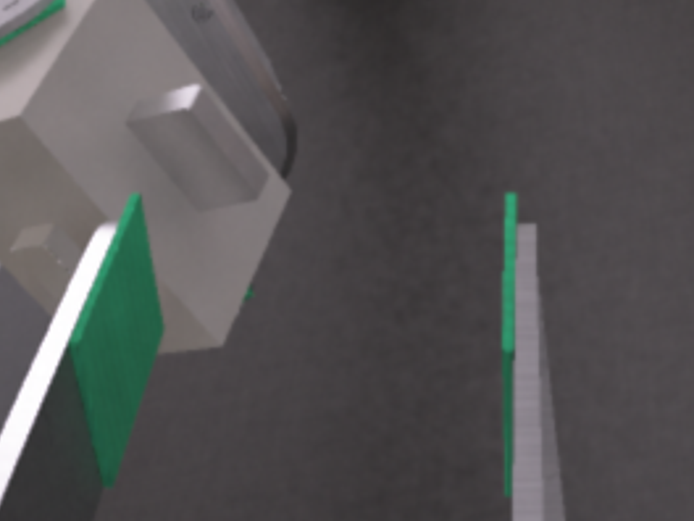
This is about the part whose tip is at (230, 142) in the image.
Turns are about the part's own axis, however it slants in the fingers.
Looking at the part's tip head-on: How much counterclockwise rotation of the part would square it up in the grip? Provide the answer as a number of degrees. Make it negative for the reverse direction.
-8

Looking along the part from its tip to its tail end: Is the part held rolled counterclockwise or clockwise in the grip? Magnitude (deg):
8° counterclockwise

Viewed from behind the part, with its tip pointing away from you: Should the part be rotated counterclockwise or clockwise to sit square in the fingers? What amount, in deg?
8° counterclockwise
